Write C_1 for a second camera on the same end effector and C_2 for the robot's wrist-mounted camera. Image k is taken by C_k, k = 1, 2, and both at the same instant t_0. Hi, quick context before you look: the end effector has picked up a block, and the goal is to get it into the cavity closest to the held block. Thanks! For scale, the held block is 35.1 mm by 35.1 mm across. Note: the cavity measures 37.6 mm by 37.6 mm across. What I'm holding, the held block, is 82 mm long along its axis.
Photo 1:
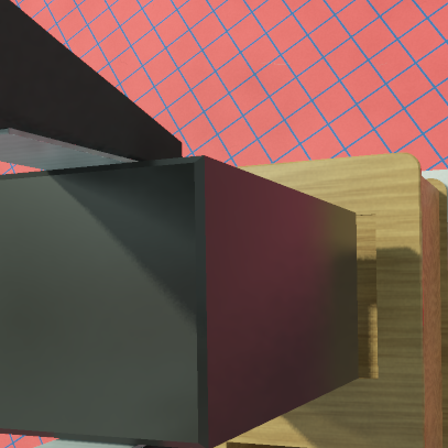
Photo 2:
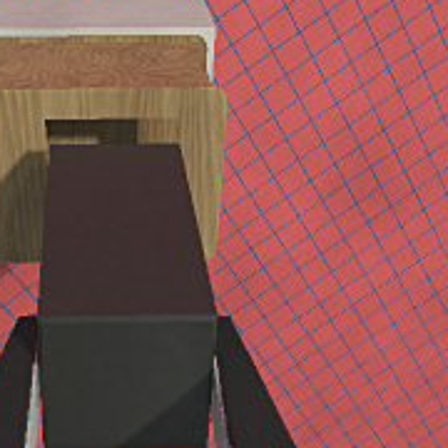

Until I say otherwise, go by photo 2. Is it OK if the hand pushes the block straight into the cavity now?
Yes. It's lined up and straight, so slide it straight in.
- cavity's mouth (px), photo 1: [297, 297]
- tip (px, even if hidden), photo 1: [279, 296]
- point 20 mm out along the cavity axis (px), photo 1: [269, 298]
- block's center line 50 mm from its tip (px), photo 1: [183, 299]
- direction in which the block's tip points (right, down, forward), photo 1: [0.42, -0.01, 0.91]
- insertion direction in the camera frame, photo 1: [0.43, -0.01, 0.90]
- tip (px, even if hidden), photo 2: [114, 200]
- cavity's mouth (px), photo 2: [111, 178]
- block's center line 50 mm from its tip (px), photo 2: [120, 300]
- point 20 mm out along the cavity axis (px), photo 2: [113, 211]
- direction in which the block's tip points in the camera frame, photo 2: [-0.03, -0.51, 0.86]
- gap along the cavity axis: 13.4 mm
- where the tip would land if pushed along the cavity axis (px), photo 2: [112, 178]
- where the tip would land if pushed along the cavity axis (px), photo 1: [297, 295]
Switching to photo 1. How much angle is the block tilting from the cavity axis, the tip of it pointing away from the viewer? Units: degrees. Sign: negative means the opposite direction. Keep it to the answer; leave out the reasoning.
0
